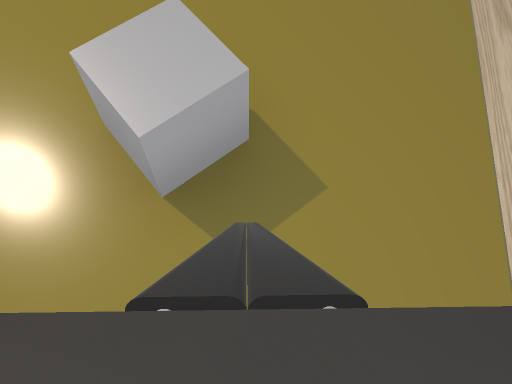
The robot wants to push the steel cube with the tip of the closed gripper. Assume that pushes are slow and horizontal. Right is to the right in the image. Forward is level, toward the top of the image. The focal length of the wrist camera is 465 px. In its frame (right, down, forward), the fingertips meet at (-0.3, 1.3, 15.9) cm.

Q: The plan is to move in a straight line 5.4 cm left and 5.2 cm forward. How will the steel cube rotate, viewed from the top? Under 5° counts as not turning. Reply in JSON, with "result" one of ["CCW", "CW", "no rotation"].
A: {"result": "CW"}

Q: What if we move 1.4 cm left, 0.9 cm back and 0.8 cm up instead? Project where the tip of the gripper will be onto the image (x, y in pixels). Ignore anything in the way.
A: (202, 249)

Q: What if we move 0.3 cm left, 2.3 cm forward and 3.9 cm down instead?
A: (239, 213)
